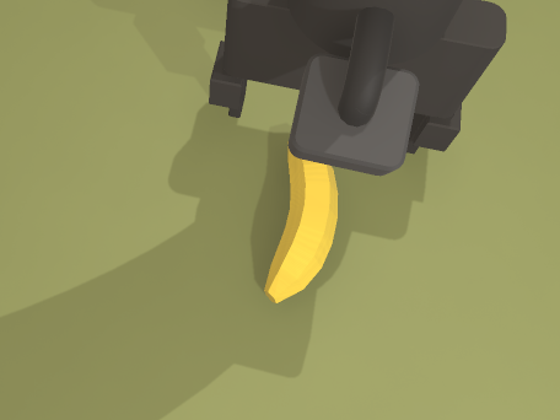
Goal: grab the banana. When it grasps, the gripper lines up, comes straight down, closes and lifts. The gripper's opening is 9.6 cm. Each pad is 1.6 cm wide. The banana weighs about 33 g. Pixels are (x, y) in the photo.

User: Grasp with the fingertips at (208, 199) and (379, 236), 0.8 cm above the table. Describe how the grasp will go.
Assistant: It's held firmly, and lifts cleanly.
